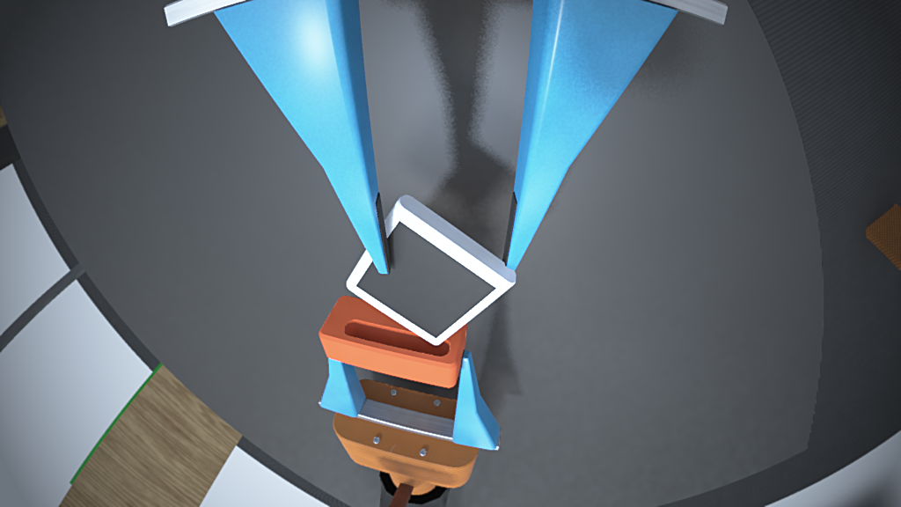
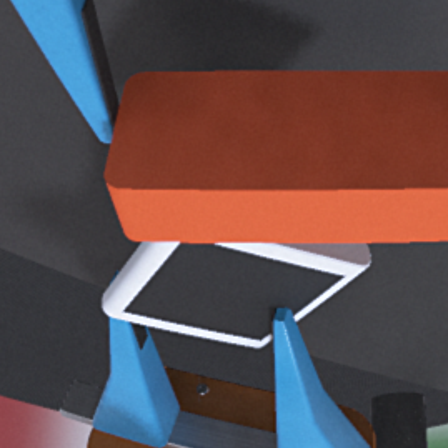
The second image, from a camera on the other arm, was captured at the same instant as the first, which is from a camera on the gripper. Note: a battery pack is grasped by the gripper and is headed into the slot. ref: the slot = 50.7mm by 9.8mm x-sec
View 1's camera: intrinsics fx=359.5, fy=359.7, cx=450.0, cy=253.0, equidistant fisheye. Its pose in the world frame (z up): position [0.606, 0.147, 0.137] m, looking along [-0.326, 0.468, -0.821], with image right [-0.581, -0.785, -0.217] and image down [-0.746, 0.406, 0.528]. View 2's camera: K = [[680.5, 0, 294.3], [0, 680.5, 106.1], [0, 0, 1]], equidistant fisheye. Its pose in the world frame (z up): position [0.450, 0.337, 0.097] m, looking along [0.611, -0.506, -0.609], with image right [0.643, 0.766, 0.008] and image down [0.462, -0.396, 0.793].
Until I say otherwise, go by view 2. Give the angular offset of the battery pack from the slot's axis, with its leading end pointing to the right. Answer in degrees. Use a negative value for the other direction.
31
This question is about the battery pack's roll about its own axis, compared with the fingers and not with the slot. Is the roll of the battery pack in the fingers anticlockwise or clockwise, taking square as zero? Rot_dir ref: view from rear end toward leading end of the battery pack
Clockwise
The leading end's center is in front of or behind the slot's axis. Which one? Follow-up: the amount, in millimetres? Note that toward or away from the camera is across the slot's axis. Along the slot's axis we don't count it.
3.6 mm behind
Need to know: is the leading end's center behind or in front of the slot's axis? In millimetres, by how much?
3.6 mm behind
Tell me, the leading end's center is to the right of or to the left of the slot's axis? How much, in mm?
0.4 mm right
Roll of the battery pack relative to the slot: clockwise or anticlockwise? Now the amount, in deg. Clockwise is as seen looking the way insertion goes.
3° clockwise
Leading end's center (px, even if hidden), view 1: (395, 311)
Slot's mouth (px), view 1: (395, 337)
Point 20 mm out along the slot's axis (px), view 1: (391, 308)
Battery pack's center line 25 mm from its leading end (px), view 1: (421, 281)
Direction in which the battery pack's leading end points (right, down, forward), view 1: [-0.52, 0.57, 0.63]
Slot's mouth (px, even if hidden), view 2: (277, 207)
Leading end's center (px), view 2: (280, 230)
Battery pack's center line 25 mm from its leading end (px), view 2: (230, 278)
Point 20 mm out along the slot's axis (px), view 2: (280, 258)
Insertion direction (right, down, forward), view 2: [-0.01, -0.69, -0.73]
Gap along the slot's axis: 14.2 mm
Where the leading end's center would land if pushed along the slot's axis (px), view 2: (279, 192)
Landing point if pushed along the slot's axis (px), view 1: (397, 331)
